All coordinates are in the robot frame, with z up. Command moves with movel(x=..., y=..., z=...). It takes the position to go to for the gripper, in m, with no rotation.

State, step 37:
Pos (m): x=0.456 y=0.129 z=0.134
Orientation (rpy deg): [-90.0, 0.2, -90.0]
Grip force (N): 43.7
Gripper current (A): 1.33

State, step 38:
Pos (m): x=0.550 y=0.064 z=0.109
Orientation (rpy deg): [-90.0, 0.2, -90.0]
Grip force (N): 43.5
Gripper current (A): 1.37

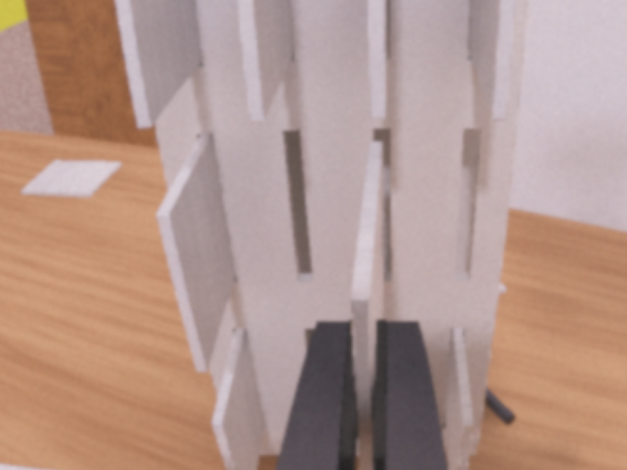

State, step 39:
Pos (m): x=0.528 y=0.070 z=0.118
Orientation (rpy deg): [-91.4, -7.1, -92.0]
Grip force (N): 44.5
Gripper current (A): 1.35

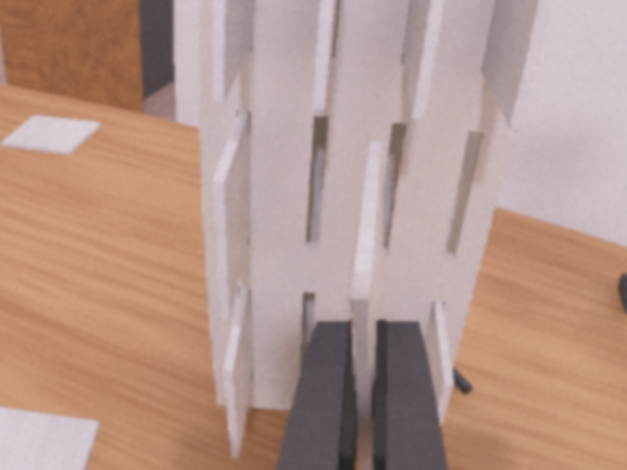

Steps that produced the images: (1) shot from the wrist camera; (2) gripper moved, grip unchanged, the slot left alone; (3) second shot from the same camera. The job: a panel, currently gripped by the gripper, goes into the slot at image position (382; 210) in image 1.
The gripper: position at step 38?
x=0.550 y=0.064 z=0.109
